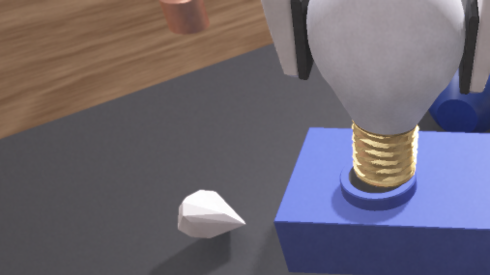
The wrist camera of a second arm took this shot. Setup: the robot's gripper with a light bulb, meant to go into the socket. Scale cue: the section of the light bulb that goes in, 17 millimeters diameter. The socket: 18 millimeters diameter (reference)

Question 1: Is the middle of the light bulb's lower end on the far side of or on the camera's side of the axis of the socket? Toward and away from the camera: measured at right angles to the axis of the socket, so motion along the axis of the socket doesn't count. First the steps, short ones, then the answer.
Lower end at [384, 169], socket at [378, 174]
Gap along the axis ≈ 11.8 mm
Pushed straight in, it lands at [387, 203]
Its miss has a component of 29.2 px towards the camera
Scale that way ≈ 2.15 px/mm
Offset = 29.2 / 2.15 = 13.6 mm
So: camera's side
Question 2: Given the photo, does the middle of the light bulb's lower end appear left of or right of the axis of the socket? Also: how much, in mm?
2.0 mm right
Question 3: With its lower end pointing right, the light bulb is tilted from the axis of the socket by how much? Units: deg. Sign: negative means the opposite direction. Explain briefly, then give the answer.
Lower end at [384, 169]
30 mm back along its center line: [386, 65]
If it were straight, that would be at [374, 64]
The difference has a component of 11.8 px right
At about 4.36 px/mm, that's 11.8 / 4.36 = 2.7 mm
Its rear end leans asin(2.7 / 30) = 5° that way, so its lower end points left
So: -5
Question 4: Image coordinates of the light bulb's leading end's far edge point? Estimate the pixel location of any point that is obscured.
[382, 152]
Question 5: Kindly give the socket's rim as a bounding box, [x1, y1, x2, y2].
[348, 157, 407, 193]
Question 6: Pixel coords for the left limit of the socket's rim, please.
[348, 176]
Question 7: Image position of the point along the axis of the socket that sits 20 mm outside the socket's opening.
[371, 116]
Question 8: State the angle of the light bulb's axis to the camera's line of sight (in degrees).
52
